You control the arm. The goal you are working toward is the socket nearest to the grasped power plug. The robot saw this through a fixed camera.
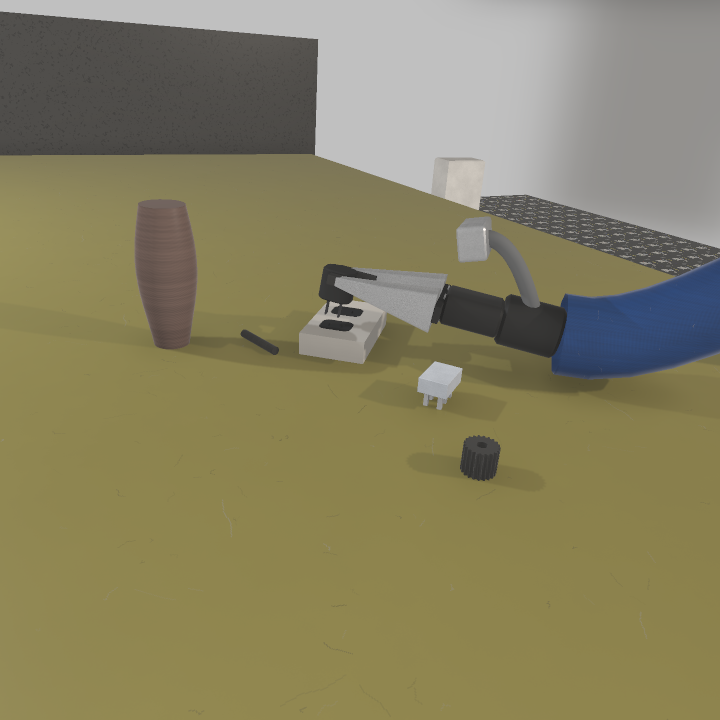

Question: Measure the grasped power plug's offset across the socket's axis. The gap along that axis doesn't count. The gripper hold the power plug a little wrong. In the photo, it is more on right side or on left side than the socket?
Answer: Left side
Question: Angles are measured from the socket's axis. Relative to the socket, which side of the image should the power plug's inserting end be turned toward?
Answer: Right
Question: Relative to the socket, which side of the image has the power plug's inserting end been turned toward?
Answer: Left
